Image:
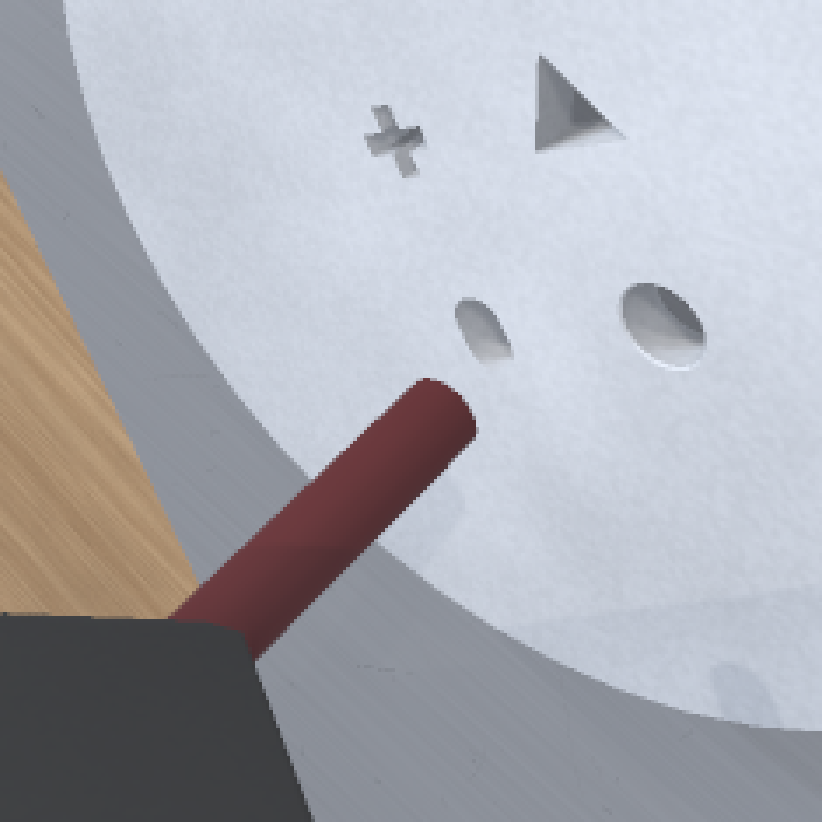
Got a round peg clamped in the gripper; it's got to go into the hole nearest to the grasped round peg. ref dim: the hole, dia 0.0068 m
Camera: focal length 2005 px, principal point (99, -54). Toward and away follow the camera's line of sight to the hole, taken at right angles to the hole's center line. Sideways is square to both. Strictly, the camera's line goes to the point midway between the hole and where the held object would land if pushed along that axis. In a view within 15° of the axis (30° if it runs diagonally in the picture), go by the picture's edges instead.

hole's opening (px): (661, 327)
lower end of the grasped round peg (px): (443, 412)
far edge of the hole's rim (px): (637, 347)
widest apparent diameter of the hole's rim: 98 px
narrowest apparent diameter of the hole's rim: 63 px
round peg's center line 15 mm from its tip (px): (308, 544)
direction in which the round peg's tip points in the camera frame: [0.67, -0.42, 0.61]
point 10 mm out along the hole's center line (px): (583, 399)
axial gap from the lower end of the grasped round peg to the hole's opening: 19 mm
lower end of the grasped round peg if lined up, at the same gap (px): (512, 466)
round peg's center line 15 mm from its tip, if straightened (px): (301, 537)
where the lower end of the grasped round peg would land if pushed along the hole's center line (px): (594, 279)

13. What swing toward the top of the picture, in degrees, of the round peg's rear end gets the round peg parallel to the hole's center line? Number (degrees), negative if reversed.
2.4

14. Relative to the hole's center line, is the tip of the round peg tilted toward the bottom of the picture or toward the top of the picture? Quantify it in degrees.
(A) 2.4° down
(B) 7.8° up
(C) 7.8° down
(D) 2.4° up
D

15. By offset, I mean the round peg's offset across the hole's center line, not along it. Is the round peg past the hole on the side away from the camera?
Yes

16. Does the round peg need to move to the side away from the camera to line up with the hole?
No

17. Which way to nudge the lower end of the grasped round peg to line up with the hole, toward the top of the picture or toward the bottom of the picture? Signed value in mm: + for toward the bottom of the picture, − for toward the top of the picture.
6

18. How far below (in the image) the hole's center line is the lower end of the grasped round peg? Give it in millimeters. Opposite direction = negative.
-6
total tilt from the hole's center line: 2.4°
